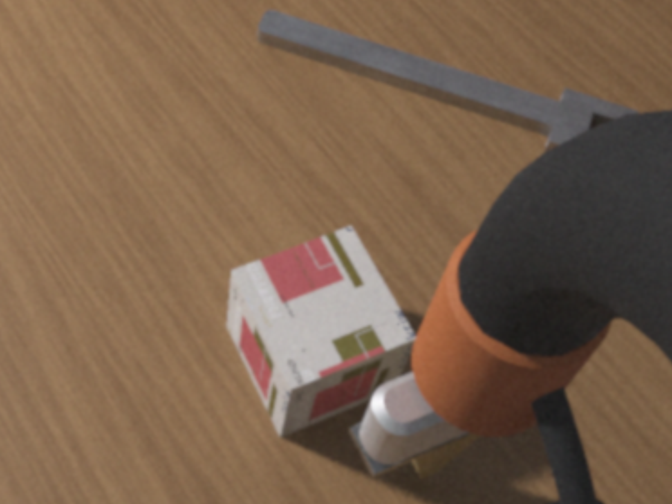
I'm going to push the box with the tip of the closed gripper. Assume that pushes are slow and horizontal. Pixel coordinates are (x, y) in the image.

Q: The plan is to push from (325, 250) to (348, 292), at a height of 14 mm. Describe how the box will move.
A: It slides, and turns clockwise by about 10° (seen from above).
